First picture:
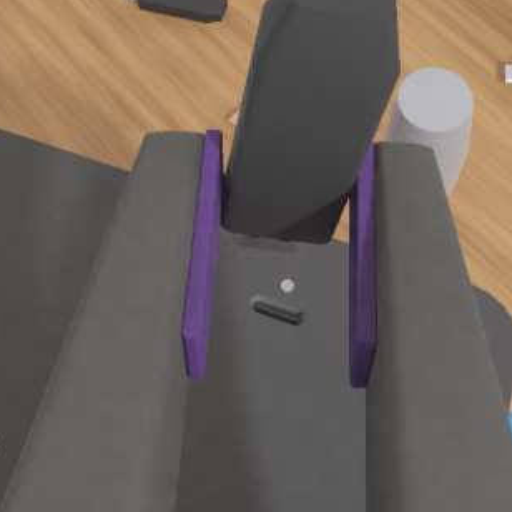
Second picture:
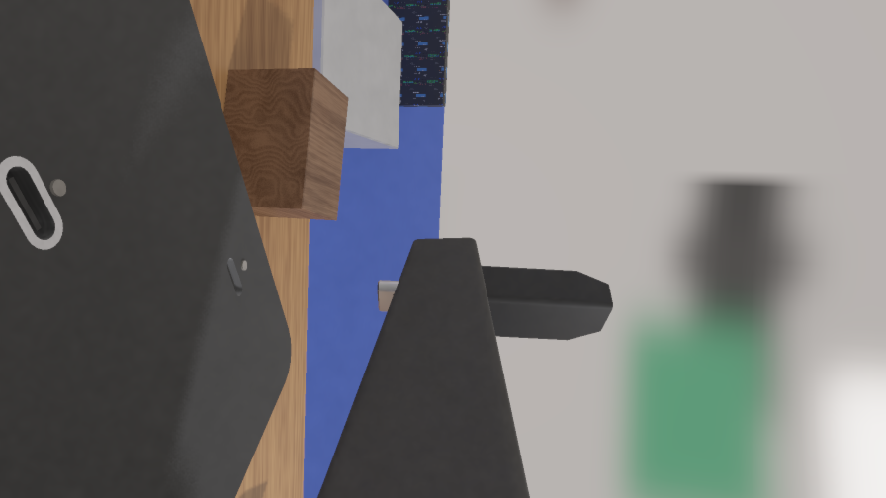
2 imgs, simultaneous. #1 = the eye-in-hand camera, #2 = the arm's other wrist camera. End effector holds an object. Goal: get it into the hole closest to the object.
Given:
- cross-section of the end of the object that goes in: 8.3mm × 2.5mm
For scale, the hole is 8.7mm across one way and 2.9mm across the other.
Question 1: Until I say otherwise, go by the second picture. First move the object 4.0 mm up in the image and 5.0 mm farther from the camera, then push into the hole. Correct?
No. Swing the object's back end 4 degrees up in the image and 8 degrees closer to the camera, pivoting on its tip. Roll it 18 degrees clockwise, as seen from its back end. Then make that move, and guide it straight in.
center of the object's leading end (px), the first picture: [266, 242]
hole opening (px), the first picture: [277, 310]
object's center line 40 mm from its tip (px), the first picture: [340, 7]
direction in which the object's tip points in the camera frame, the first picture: [-0.17, 0.64, 0.75]
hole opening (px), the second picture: [235, 277]
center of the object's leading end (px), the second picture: [378, 295]
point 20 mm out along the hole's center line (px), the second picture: [332, 275]
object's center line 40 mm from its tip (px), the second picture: [593, 307]
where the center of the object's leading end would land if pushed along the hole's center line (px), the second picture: [221, 298]
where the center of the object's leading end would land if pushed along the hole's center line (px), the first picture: [264, 348]
